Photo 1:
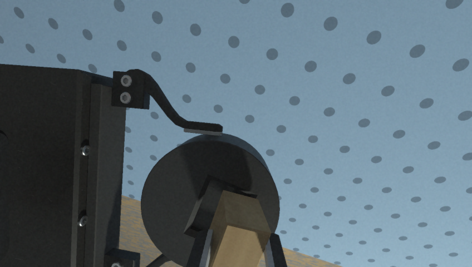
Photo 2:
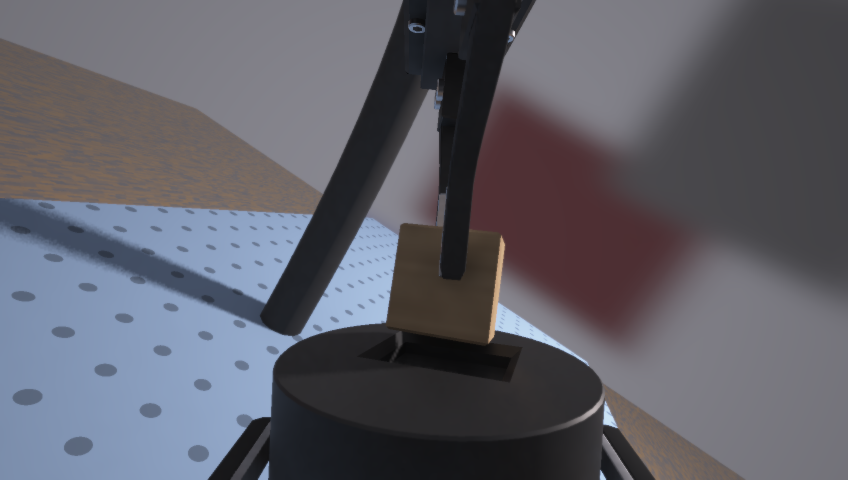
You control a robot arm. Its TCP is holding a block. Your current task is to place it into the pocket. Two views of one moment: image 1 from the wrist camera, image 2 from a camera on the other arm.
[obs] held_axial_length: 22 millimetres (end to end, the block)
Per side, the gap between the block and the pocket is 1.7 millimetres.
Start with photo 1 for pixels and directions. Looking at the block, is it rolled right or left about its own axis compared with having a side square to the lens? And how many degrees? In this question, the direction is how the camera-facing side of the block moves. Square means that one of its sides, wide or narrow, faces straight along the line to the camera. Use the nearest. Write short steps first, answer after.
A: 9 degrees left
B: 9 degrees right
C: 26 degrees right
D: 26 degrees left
Across its leading end, its midline runs from (216, 212) to (248, 220)
Square to the camera, that would run from (215, 219) to (248, 213)
So it's rolled about 26° right
Final answer: C
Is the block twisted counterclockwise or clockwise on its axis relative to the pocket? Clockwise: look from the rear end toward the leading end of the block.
Counterclockwise
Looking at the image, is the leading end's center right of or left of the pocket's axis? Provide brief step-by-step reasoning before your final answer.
Leading end at (232, 216), pocket at (219, 214)
Gap along the axis ≈ 2.1 mm
Pushed straight in, it lands at (232, 214)
Its miss has a component of 12.5 px right
Scale that way ≈ 2.38 px/mm
Offset = 12.5 / 2.38 = 5.3 mm
Final answer: Right
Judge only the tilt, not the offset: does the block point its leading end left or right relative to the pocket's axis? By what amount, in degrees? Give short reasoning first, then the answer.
Leading end at (232, 216)
20 mm back along its center line: (237, 252)
If it were straight, that would be at (229, 247)
The difference has a component of 8.4 px right
At about 3.11 px/mm, that's 8.4 / 3.11 = 2.7 mm
Its rear end leans asin(2.7 / 20) = 8° that way, so its leading end points left
Final answer: Left, 8 degrees
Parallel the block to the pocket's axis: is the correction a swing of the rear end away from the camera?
No
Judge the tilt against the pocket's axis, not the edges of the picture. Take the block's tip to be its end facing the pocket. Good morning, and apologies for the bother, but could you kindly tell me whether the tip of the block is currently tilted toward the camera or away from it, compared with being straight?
Toward
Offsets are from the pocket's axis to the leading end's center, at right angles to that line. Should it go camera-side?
No.
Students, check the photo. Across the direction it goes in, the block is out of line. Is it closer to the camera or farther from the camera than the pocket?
Closer
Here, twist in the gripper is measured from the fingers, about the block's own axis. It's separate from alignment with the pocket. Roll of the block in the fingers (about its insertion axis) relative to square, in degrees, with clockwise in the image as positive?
18°
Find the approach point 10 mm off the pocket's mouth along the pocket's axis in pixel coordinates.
(217, 227)
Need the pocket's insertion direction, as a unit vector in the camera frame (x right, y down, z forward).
[0.02, -0.12, 0.99]
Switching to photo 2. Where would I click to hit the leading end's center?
(442, 334)
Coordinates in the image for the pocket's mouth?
(445, 351)
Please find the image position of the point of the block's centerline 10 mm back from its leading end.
(448, 287)
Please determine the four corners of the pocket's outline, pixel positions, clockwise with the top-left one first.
(370, 355), (406, 333), (512, 348), (499, 376)
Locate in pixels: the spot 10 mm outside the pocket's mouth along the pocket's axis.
(448, 302)
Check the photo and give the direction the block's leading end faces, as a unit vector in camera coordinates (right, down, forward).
[-0.14, 0.98, -0.11]
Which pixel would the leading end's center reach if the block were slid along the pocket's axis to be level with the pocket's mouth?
(441, 343)
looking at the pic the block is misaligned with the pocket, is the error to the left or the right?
to the left
